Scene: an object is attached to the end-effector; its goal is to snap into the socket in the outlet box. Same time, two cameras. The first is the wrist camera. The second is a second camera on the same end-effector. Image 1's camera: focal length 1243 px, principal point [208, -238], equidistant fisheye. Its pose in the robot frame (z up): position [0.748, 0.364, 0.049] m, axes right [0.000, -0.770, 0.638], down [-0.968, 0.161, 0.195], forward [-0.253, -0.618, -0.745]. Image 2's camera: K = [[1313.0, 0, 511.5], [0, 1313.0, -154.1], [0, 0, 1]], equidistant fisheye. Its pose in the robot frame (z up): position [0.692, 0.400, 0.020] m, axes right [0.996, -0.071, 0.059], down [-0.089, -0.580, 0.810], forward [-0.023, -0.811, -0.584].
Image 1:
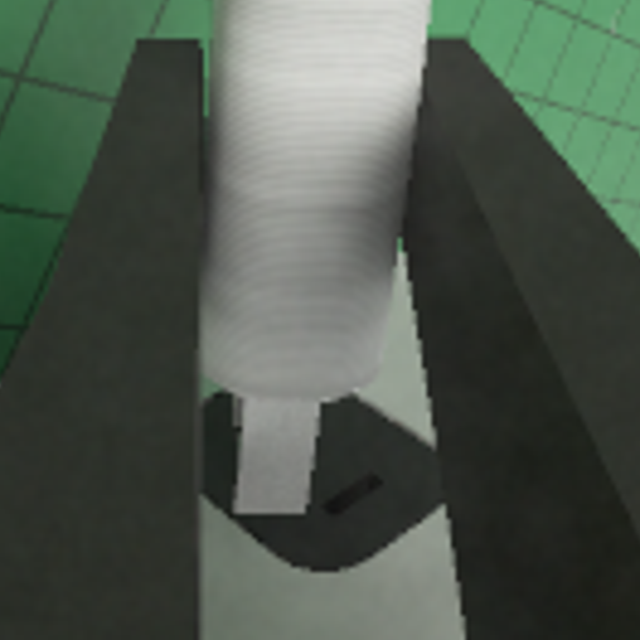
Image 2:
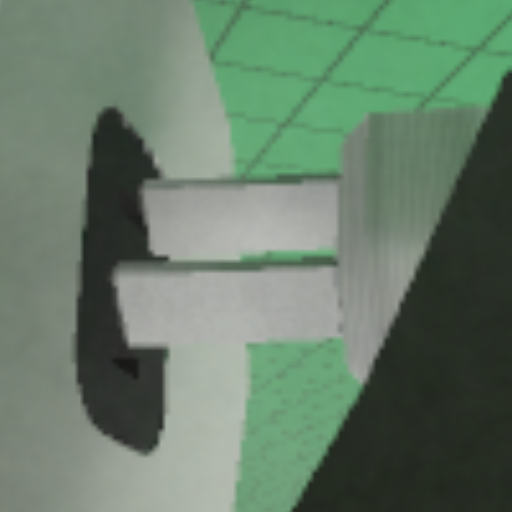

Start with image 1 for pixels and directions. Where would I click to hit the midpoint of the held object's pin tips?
[266, 467]
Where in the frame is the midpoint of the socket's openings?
[306, 459]
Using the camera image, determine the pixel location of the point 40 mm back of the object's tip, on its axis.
[304, 94]
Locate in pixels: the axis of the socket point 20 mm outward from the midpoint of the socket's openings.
[316, 308]
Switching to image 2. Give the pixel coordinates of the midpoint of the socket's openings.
[129, 284]
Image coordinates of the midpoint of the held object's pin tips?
[131, 259]
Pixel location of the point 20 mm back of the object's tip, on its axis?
[389, 248]
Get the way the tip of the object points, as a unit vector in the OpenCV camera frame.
[-0.99, 0.06, -0.08]
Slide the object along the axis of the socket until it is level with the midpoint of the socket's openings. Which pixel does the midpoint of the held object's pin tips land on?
[109, 259]
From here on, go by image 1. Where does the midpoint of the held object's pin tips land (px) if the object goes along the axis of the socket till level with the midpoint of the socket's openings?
[266, 480]
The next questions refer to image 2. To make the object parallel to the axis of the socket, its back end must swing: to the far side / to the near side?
near side
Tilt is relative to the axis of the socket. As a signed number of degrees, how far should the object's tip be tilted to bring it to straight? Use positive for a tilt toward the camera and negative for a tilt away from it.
-6°
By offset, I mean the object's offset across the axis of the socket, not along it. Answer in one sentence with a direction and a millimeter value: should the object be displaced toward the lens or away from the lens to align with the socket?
It should be displaced 4.4 mm away from the lens.
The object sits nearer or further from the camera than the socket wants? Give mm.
Nearer, 4.4 mm.
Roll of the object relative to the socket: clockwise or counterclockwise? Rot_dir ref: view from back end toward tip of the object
clockwise
